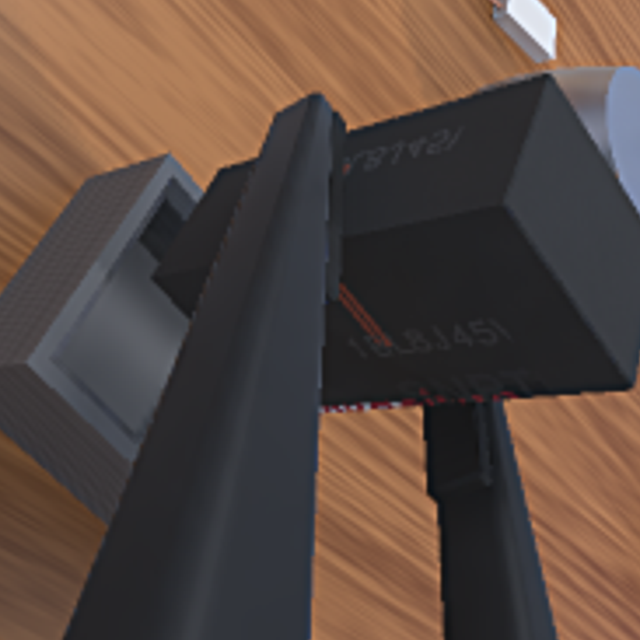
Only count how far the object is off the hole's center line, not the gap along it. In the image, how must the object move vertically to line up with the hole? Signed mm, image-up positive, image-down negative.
-7.3 mm
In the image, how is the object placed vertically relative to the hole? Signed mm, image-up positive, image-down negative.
+7.3 mm
